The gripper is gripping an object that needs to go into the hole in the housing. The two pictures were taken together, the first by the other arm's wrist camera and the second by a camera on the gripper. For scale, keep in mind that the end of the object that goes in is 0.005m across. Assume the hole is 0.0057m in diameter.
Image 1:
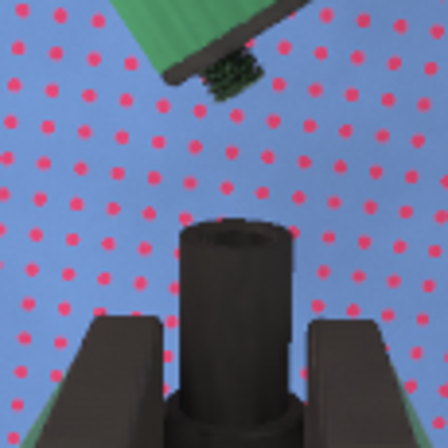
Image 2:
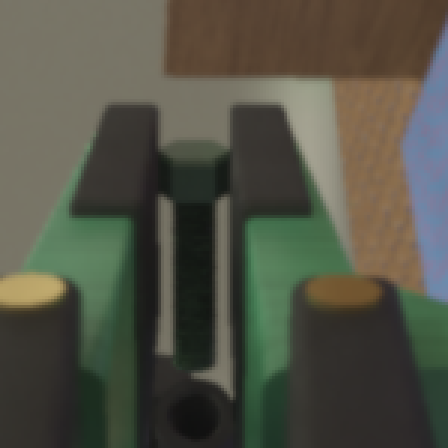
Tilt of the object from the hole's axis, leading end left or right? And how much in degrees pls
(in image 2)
0°

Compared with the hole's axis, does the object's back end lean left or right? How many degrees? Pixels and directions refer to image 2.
0°

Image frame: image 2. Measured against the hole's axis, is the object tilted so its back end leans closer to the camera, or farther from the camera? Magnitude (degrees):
32° farther
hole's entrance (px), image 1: (236, 234)
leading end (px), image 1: (240, 88)
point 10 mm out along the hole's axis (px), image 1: (238, 114)
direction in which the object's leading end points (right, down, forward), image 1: [0.52, 0.81, 0.26]
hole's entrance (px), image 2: (196, 414)
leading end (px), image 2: (195, 363)
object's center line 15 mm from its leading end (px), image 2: (194, 234)
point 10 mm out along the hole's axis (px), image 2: (195, 371)
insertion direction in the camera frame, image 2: [0.00, 0.72, 0.69]
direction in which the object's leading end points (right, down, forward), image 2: [0.00, 0.98, 0.20]
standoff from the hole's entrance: 12.1 mm
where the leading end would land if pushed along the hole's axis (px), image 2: (195, 415)
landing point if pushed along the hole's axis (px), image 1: (238, 234)
